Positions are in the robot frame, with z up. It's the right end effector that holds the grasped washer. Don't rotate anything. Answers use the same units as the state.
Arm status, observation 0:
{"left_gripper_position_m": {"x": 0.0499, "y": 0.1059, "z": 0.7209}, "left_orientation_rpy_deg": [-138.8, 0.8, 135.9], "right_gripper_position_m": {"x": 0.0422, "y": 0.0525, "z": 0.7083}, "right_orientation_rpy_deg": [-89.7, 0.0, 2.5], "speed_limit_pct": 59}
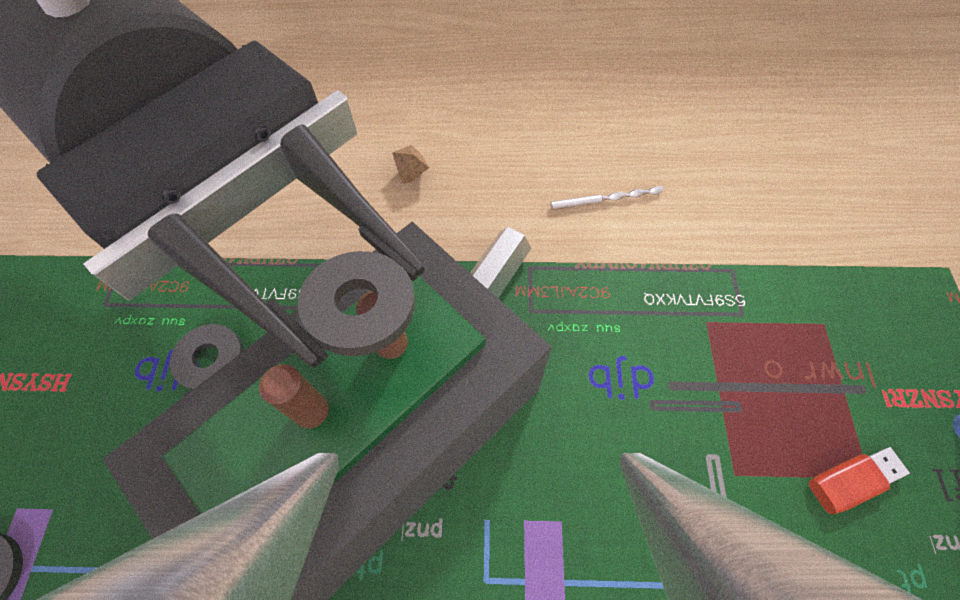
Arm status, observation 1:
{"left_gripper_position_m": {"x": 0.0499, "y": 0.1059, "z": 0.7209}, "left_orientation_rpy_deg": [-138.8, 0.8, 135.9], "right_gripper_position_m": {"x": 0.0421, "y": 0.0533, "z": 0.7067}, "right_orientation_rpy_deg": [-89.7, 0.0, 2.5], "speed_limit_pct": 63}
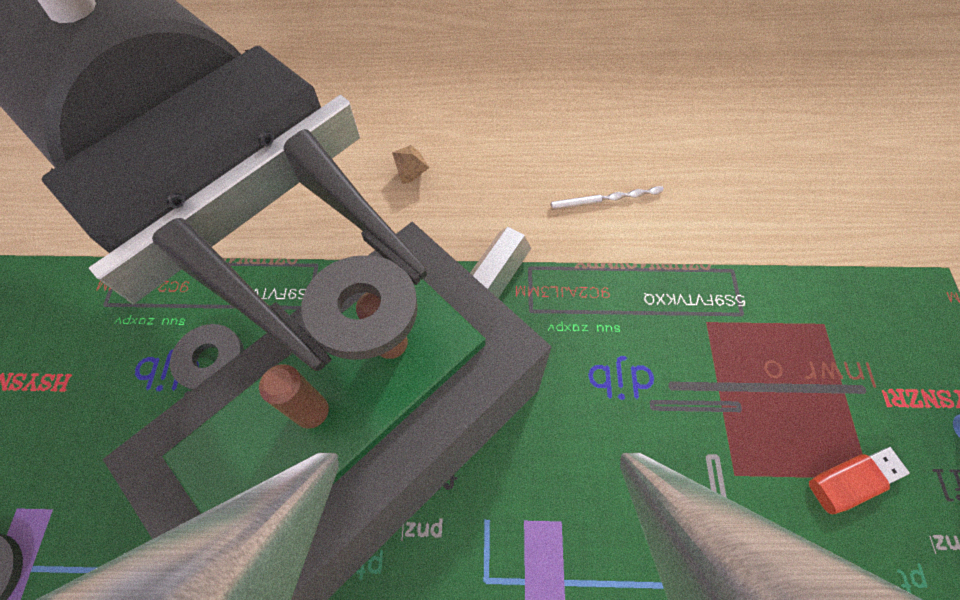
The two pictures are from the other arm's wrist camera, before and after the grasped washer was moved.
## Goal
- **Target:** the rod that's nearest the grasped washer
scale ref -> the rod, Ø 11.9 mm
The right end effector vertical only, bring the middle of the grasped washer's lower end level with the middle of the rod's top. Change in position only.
{"x": 0.0000, "y": 0.0000, "z": -0.0018}

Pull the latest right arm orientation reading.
[-89.7, 0.0, 2.5]
